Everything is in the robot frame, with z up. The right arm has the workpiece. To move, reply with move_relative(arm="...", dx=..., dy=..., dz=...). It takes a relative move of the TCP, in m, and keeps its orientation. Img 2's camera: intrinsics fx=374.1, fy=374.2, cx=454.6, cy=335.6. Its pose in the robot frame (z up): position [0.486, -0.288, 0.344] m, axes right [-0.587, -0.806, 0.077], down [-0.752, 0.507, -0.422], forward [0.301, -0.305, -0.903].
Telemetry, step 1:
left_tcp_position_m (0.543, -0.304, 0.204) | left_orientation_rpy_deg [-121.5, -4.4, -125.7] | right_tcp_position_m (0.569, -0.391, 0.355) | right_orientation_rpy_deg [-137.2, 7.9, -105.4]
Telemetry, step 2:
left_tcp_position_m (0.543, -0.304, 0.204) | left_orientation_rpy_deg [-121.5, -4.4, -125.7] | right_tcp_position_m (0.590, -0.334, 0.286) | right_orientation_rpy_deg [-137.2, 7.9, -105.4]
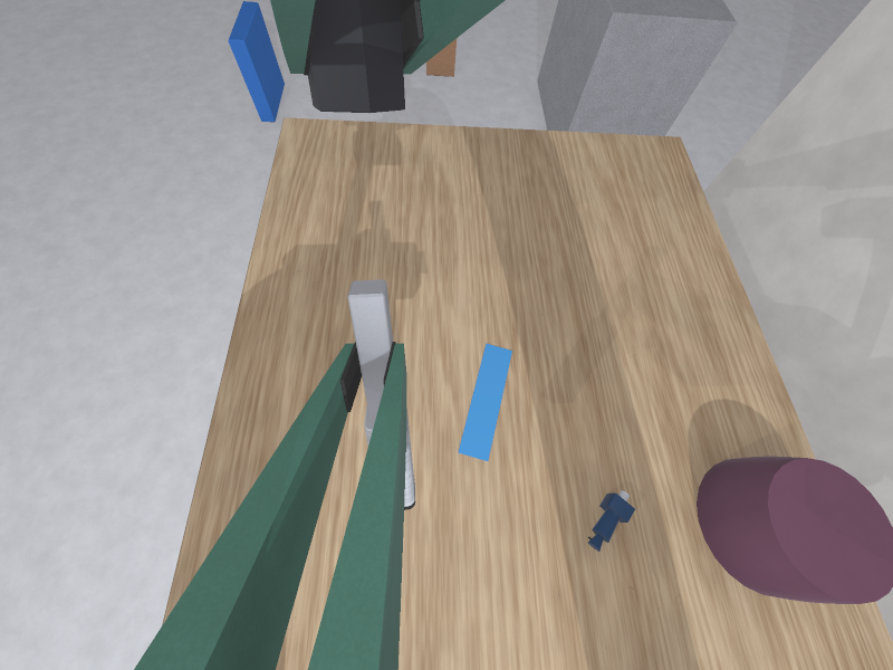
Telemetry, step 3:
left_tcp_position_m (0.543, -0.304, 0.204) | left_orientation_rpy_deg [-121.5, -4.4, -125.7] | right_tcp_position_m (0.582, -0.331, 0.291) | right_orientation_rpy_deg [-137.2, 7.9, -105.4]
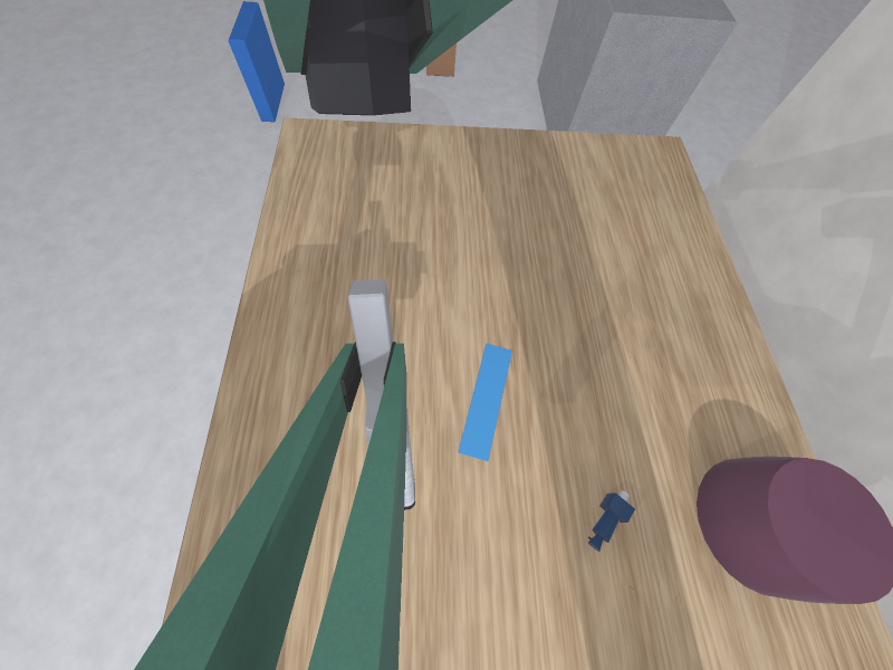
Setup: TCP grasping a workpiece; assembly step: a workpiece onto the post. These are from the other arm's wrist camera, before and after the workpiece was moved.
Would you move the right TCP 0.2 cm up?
move_relative(arm="right", dx=0.000, dy=0.000, dz=0.002)
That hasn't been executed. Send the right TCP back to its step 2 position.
move_relative(arm="right", dx=0.008, dy=-0.003, dz=-0.005)
